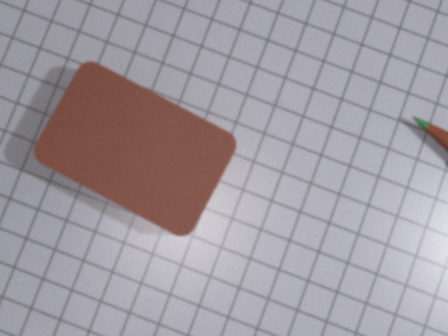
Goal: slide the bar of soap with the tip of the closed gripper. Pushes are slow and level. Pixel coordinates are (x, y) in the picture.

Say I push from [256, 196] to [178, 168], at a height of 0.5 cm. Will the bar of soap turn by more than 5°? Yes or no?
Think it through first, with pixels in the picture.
In the picture, it goes mostly left.
The center of mass is at [137, 151].
The push's line passes through the center of mass.
Pushing left, through the center of mass, slides it with almost no turn.
Answer: No
